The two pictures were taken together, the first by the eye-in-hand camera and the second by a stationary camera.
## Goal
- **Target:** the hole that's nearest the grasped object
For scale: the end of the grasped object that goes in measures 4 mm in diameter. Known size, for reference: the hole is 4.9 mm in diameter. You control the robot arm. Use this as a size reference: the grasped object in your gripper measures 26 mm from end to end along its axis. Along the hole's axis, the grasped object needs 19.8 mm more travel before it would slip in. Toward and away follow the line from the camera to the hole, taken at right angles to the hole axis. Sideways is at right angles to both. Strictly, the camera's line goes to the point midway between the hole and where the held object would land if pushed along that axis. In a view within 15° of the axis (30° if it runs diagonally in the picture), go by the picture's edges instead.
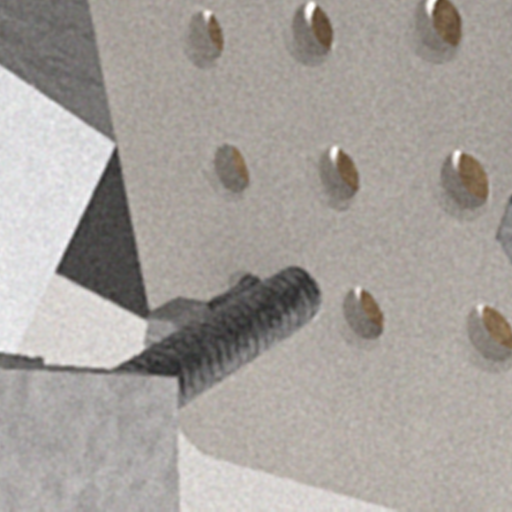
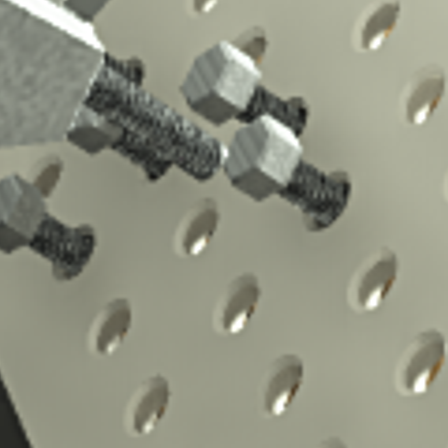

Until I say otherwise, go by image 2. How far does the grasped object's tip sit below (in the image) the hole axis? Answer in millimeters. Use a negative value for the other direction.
-1.0
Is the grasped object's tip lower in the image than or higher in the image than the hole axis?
higher
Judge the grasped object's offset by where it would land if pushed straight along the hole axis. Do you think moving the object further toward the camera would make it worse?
No
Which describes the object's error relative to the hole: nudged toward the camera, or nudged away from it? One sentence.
It's nudged away from the camera.
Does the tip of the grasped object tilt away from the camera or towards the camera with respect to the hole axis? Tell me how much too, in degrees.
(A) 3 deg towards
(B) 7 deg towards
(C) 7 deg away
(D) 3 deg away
A
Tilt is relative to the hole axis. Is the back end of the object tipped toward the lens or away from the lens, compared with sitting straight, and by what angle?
Away from the lens, 3°
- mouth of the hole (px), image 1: (459, 183)
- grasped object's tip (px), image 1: (301, 292)
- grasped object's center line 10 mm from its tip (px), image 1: (187, 362)
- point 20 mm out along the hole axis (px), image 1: (282, 283)
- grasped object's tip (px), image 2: (212, 162)
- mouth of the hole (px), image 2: (371, 279)
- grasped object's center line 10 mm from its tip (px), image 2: (126, 105)
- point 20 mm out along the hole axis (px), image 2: (209, 174)
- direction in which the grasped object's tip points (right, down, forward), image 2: [0.74, 0.44, 0.51]
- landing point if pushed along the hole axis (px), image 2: (372, 266)
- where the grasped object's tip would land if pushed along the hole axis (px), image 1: (474, 191)
